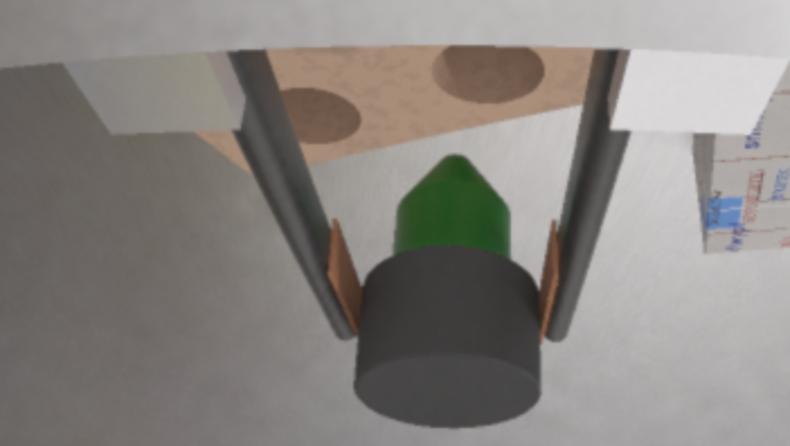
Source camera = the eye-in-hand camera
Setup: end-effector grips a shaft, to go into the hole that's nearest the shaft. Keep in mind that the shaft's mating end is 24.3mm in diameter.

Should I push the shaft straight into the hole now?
No. Swing the shaft's back end 9.5° to the far side, pivoting on its tip. Shift the shaft 7.0 mm right and 2.9 mm to the near side. Then slide it straight in.

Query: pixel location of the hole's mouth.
(488, 72)

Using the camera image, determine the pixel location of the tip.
(455, 163)

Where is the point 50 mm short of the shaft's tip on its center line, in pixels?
(448, 369)

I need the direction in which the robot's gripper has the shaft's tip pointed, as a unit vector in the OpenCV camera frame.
[-0.01, -0.85, 0.52]

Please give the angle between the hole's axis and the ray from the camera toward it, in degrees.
53.8°

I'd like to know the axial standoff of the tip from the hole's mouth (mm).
23.0 mm

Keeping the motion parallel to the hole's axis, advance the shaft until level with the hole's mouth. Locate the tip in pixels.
(458, 79)

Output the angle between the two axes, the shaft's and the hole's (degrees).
9.5°
